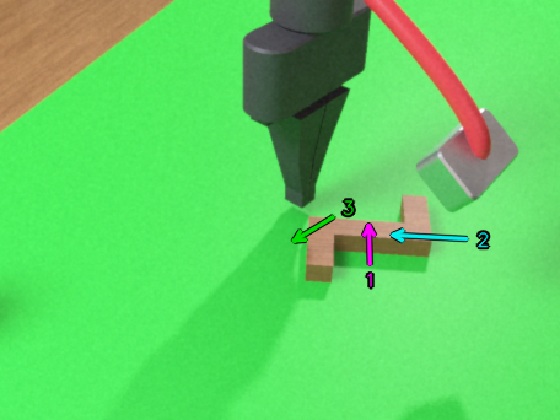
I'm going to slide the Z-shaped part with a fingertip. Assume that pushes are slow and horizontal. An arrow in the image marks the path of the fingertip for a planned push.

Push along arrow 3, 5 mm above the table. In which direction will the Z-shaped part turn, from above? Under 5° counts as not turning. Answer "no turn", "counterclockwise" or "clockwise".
counterclockwise
